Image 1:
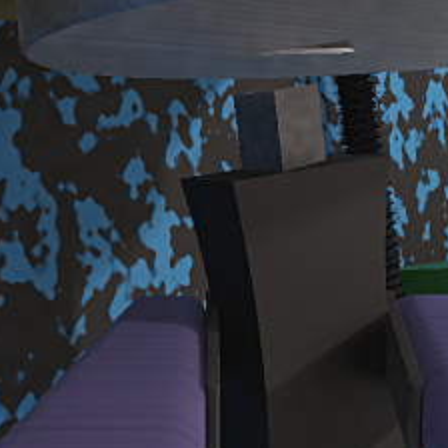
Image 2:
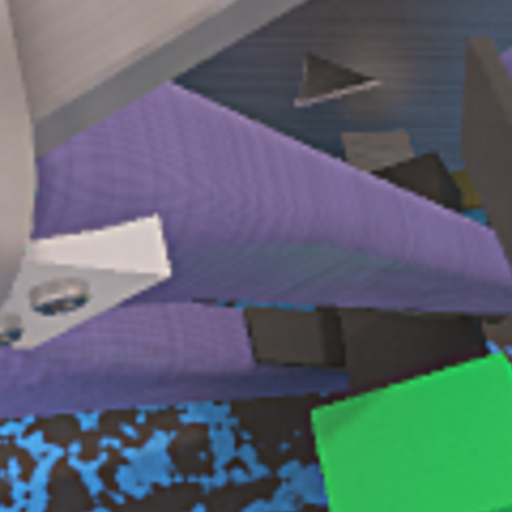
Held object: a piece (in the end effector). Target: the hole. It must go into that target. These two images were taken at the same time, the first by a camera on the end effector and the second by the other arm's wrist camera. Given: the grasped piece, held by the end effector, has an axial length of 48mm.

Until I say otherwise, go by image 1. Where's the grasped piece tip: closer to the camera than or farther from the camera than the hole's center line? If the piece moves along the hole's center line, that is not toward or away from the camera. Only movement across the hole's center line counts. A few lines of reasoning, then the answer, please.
Image 1: tip at (274, 89), hole at (317, 49)
Image 2: tip at (370, 142), hole at (328, 81)
Let g be the gap along the axis, d the offset away from image 1's camera, and s the offset to the right in image 1
s ≈ -3.6 mm
In image 1 it looks 3.0 mm out along the axis: 0.99 g + 0.1 d = 3.0
In image 2 it looks 3.8 mm across the axis (right is positive): 0.72 d + 0.69 s = 3.8
Solving: g = 2.1 mm, d = 8.7 mm
Answer: farther
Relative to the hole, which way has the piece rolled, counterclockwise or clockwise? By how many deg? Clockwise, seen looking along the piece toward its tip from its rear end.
counterclockwise, 27 degrees
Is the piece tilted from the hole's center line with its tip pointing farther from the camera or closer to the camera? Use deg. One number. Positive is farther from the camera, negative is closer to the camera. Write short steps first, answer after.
If it were straight, the piece would be seen about 86° from end-on
It's seen about 92° from end-on
Its rear end leans 92 - 86 = 6° farther from the camera, so its tip points closer to the camera
Answer: -6
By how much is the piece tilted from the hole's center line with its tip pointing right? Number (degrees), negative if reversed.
-2
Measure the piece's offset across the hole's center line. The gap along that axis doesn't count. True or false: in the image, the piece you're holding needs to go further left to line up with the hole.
False
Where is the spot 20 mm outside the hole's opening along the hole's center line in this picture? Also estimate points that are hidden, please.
(335, 308)
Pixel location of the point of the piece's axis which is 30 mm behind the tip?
(314, 438)
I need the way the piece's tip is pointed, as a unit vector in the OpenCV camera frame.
[-0.12, -0.98, -0.15]
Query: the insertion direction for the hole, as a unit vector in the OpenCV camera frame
[-0.07, -1.00, -0.05]
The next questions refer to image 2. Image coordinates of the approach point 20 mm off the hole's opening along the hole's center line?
(343, 242)
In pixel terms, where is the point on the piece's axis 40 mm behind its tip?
(448, 482)
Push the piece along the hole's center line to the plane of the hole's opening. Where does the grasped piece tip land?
(368, 125)
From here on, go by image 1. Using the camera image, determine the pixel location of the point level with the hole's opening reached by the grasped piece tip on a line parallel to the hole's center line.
(273, 63)
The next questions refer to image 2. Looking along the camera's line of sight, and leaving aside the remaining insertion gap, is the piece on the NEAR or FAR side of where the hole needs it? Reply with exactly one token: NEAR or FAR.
FAR
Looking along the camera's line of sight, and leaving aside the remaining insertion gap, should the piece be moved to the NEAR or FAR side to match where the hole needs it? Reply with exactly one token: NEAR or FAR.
NEAR
